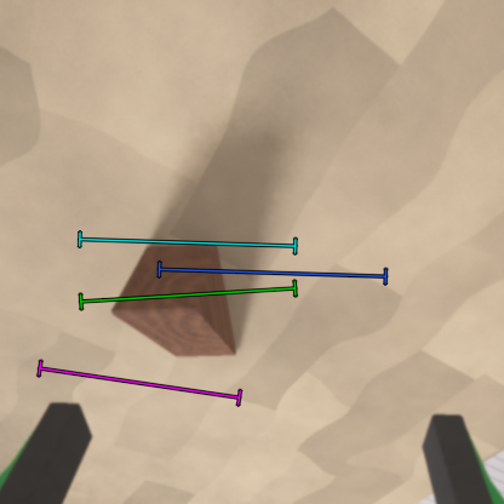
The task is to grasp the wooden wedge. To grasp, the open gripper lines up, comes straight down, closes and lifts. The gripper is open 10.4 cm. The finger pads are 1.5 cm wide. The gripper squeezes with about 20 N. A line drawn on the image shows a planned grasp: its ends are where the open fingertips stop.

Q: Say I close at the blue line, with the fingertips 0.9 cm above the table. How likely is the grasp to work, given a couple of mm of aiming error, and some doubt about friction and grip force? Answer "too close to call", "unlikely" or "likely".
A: unlikely
